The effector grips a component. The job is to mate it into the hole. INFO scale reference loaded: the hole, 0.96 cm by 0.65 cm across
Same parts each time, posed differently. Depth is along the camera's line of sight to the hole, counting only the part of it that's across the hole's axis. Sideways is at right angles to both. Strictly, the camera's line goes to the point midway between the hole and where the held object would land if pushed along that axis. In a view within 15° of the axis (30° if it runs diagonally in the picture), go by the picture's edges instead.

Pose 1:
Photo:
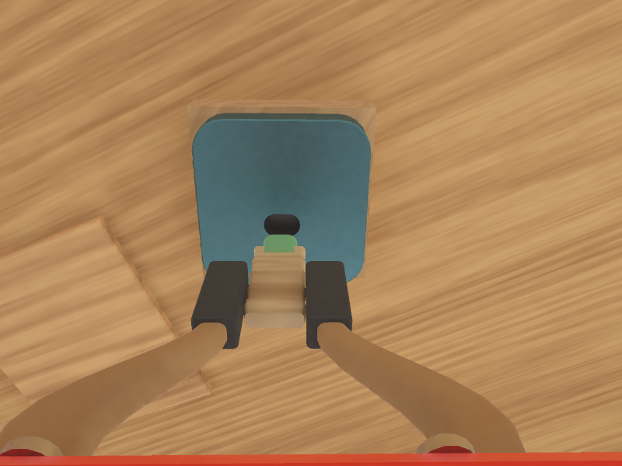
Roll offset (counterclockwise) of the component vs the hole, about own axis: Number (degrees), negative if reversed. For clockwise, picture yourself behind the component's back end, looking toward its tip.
0
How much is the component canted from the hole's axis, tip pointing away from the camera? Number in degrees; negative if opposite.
0
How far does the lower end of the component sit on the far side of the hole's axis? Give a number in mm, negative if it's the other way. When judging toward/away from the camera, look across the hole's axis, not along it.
0.0
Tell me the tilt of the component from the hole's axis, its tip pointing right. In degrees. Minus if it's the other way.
0
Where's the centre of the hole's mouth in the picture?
[282, 225]

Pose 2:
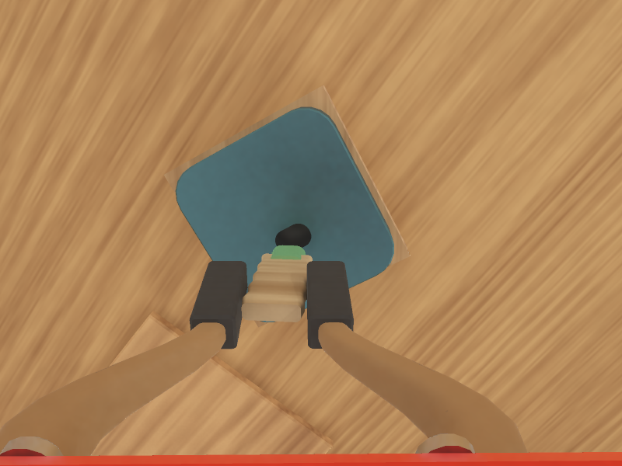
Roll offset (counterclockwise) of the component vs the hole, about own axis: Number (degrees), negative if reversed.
-29
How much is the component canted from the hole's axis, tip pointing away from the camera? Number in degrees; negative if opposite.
0
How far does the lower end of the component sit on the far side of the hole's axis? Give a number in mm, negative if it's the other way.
2.7
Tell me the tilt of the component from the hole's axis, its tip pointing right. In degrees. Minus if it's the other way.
0
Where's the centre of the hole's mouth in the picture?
[293, 238]

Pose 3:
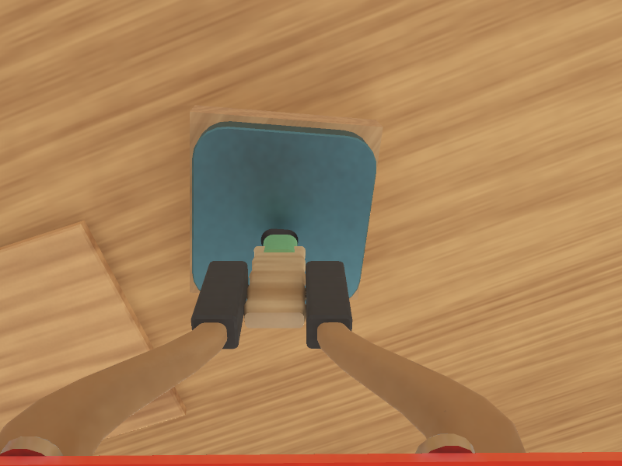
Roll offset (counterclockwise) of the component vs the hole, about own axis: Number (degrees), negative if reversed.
5
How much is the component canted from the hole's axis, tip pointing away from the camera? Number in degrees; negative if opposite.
-2
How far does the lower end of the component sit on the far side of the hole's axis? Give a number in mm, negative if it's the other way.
-1.4
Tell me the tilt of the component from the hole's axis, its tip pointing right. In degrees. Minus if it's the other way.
3
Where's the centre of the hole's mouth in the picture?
[279, 240]

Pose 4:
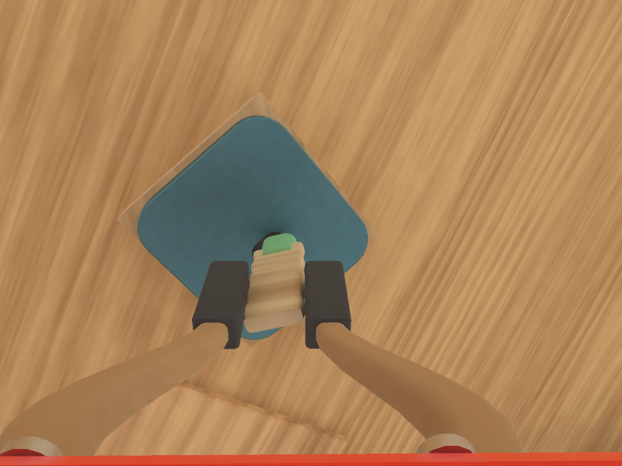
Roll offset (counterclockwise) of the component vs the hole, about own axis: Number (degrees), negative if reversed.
-26
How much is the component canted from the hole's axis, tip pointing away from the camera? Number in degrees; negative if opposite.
-6
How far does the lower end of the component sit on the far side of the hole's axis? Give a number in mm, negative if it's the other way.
-1.2
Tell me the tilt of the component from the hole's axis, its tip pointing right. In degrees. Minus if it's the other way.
13
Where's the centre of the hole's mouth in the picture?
[269, 248]

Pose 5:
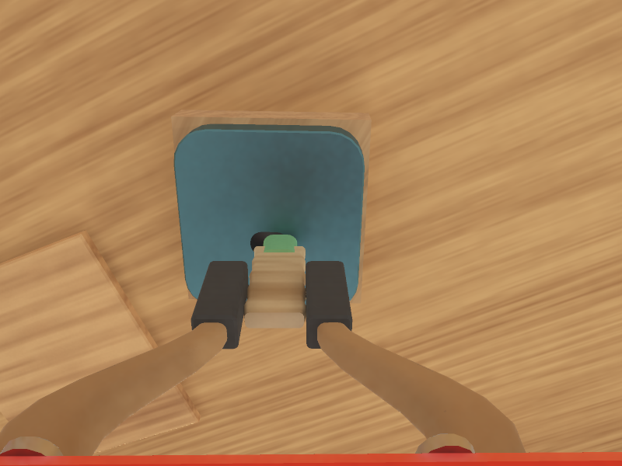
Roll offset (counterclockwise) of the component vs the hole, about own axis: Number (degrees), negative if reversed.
0
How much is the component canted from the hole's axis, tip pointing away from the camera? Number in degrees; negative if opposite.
-2
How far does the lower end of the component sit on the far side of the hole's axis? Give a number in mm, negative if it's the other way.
-1.1
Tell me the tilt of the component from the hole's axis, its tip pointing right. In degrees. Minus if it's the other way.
-3
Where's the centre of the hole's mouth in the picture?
[269, 243]

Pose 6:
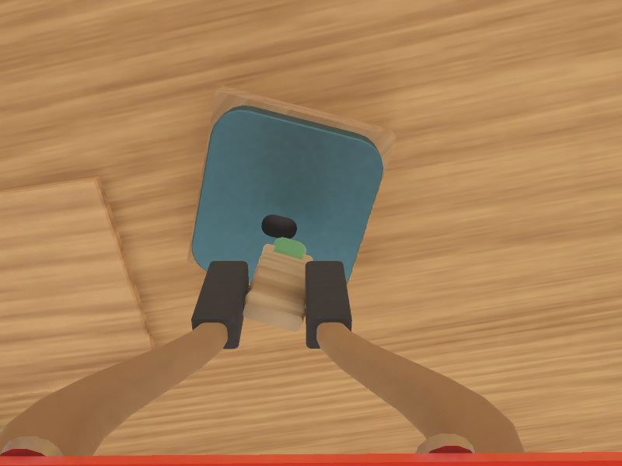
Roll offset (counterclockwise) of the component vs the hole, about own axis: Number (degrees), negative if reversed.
-2
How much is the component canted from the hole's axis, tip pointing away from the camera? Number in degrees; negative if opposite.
1
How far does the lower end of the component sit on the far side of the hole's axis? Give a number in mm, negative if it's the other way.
0.2
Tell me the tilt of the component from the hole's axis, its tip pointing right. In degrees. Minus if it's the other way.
2
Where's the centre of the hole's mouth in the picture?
[279, 227]

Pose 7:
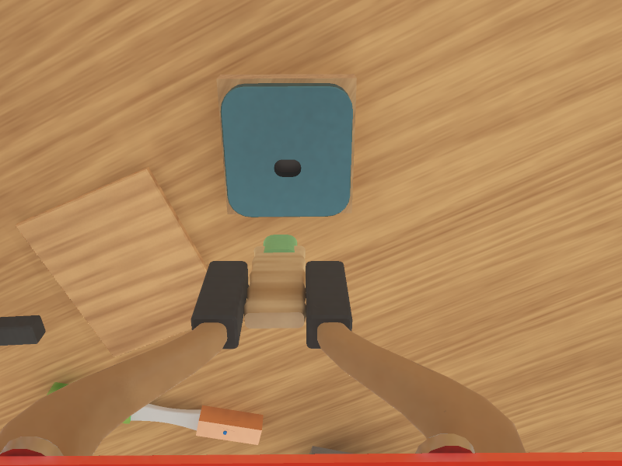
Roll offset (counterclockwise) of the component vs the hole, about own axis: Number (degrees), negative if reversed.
0
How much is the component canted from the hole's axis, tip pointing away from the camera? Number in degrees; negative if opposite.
0
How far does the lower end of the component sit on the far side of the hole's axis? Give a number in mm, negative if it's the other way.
-0.3
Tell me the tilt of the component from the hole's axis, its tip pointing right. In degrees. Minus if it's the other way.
0
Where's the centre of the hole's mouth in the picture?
[287, 168]
